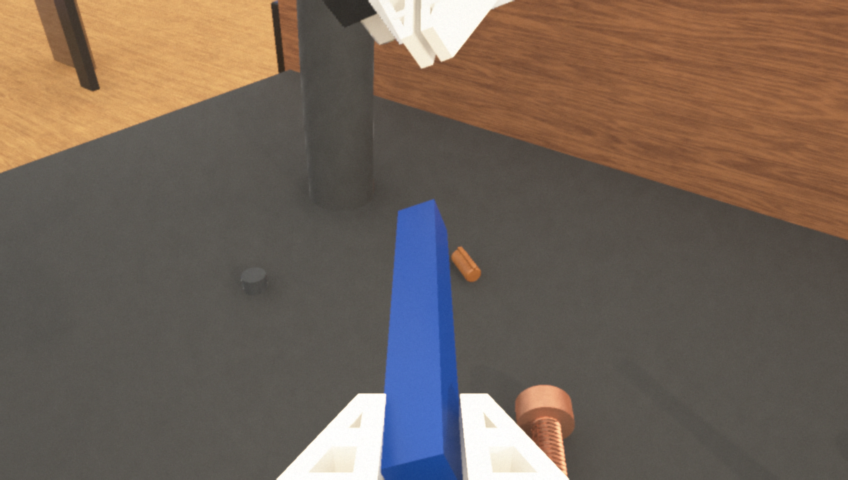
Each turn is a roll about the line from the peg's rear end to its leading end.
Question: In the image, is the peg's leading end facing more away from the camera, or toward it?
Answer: away

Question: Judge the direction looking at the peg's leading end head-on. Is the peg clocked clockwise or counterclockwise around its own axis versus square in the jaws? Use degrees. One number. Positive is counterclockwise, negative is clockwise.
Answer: -21

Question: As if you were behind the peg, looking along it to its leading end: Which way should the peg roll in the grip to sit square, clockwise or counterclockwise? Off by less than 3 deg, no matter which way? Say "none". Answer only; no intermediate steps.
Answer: clockwise

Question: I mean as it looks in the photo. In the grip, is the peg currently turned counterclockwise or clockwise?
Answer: counterclockwise

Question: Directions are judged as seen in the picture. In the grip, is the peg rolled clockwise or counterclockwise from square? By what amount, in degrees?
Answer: counterclockwise, 21 deg
